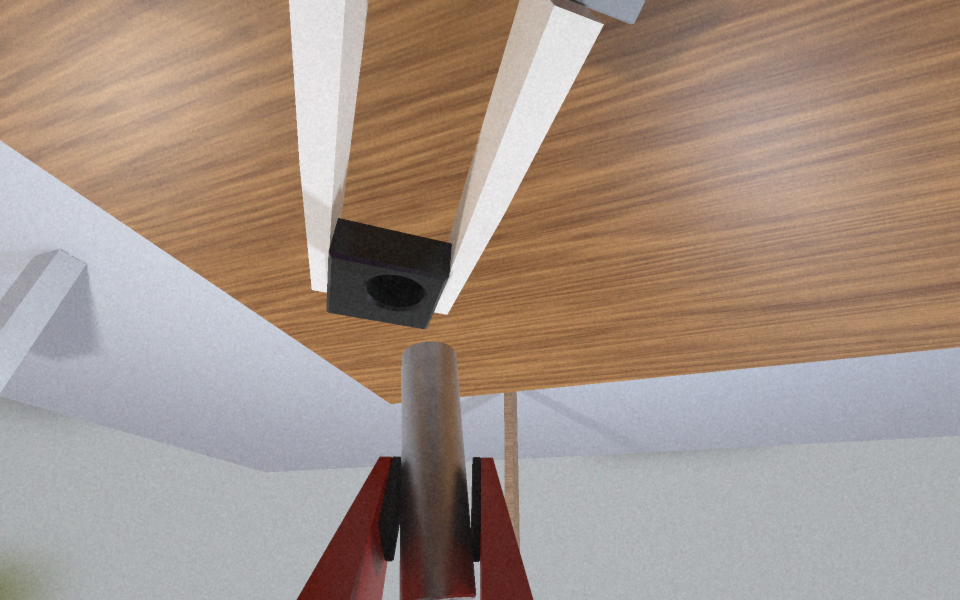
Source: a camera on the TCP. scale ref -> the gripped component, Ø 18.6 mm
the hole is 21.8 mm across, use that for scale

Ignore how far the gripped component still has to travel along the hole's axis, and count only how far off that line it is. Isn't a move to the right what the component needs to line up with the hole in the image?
No
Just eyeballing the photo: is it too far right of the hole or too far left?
It's too far right.
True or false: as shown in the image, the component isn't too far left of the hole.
True
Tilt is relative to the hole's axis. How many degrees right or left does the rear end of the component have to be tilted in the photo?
6° left.
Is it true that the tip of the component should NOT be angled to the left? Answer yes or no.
yes
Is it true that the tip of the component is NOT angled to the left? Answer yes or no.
no
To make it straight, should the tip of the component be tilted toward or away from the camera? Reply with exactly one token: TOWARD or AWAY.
TOWARD
